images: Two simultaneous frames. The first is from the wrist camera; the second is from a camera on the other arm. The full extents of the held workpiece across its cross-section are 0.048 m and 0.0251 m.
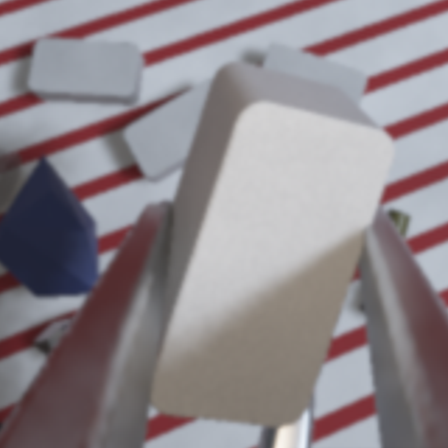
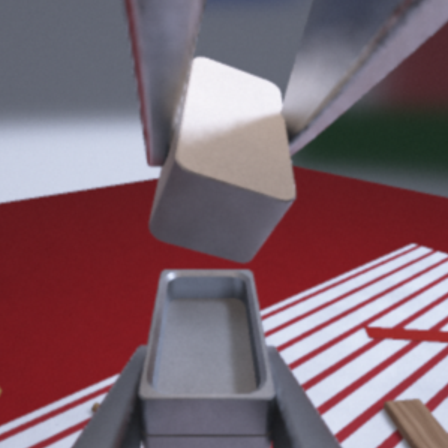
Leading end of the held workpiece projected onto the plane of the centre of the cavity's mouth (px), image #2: [207, 310]
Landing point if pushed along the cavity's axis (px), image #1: [249, 202]

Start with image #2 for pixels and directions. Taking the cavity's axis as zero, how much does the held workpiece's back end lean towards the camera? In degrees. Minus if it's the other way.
+22
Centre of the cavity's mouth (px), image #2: [206, 319]

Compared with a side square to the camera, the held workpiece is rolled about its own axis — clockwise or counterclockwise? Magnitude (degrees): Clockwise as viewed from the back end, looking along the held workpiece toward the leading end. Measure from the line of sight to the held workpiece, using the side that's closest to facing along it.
Counterclockwise, 14 deg
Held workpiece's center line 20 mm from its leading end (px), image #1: [272, 268]
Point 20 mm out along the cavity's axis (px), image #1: [240, 226]
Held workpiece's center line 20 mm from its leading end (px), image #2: [236, 120]

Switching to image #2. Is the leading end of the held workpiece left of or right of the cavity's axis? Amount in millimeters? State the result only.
Right, 0.1 mm
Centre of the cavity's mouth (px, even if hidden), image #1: [243, 223]
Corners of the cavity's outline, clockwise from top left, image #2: [168, 273], [245, 273], [263, 389], [150, 389]
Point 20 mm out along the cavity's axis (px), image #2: [206, 260]
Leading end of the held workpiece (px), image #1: [245, 204]

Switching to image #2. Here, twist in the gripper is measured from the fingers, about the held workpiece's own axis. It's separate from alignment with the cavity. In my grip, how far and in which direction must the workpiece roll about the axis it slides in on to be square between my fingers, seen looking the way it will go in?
18° counterclockwise

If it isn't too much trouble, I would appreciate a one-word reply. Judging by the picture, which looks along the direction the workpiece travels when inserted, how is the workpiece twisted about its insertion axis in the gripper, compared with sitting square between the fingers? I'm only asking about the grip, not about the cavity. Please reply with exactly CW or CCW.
CW
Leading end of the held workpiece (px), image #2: [207, 181]

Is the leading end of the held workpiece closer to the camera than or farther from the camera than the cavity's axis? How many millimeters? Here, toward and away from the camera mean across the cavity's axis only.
Farther, 4.4 mm

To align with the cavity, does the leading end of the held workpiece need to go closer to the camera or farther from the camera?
Closer
